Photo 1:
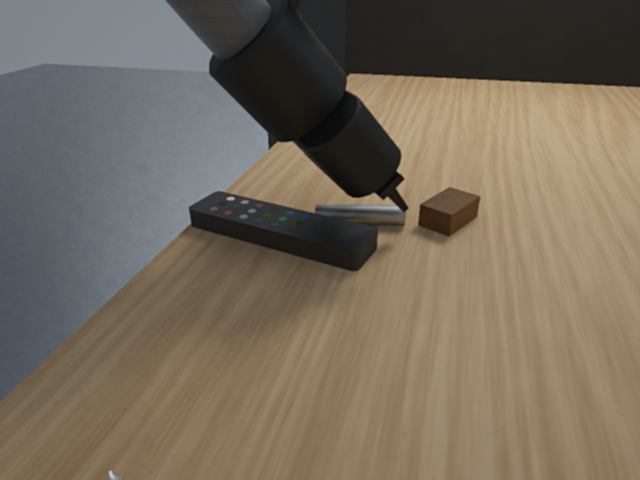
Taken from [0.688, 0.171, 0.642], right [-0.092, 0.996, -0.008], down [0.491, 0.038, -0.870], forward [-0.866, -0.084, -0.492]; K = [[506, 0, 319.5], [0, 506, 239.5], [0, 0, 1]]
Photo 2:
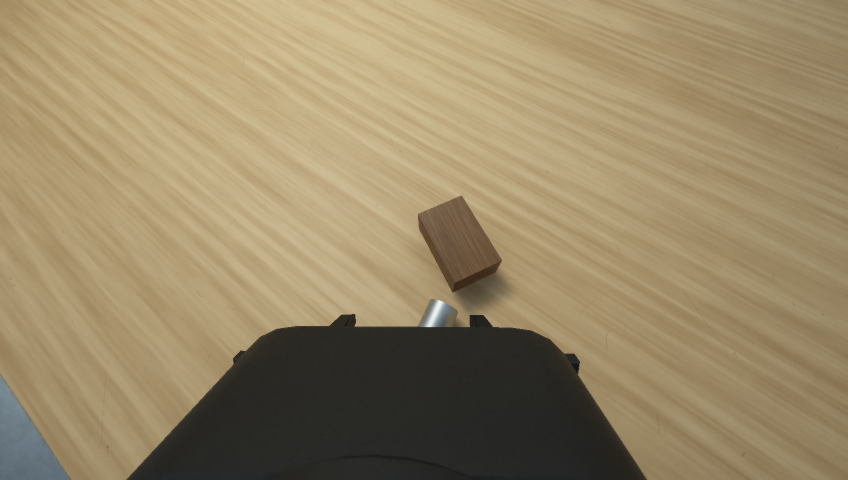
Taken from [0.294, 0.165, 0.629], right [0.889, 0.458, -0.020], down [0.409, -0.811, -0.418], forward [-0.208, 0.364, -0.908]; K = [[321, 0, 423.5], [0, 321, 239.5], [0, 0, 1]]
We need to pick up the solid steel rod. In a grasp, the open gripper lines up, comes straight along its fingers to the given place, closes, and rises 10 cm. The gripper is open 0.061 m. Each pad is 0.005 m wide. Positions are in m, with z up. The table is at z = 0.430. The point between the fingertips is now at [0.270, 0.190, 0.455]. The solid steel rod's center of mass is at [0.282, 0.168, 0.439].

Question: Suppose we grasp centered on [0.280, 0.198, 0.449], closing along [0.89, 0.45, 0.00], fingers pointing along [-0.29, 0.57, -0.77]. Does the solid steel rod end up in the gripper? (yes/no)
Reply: no
